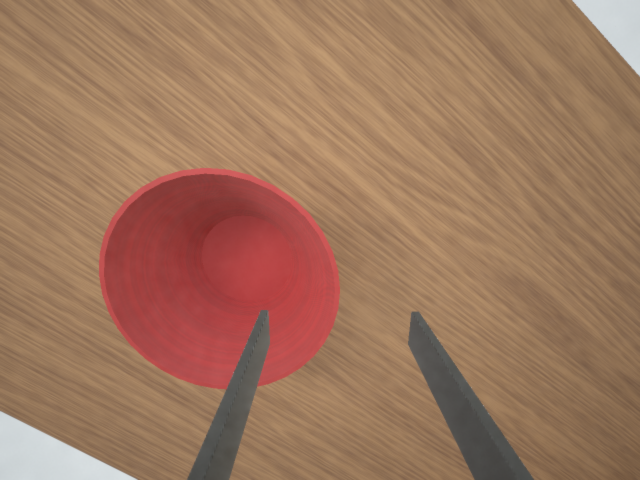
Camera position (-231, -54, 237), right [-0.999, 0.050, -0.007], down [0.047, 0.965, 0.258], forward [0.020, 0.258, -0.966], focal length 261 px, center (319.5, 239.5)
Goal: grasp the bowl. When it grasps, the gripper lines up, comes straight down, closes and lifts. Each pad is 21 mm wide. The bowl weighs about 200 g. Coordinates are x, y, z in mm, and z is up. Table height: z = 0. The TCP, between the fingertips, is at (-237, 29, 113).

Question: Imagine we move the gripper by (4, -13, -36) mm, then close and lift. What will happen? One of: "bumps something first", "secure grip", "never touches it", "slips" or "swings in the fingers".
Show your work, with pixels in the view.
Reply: Open fingertips: (271, 278) and (386, 279)
Their height above the table: 77 mm
Way in: clear.
Between the pads: nothing. They close 6 mm short of it.
Answer: never touches it

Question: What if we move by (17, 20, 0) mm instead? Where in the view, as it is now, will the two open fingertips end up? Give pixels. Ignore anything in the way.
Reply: (243, 359) and (377, 360)

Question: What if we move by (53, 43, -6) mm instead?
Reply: (192, 386) and (316, 387)

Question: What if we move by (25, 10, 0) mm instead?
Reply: (227, 344) and (364, 345)

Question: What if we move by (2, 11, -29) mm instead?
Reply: (276, 316) and (391, 317)

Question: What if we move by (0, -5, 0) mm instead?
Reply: (268, 318) and (409, 319)

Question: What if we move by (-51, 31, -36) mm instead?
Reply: (355, 333) and (464, 334)

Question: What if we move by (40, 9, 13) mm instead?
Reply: (187, 361) and (337, 362)
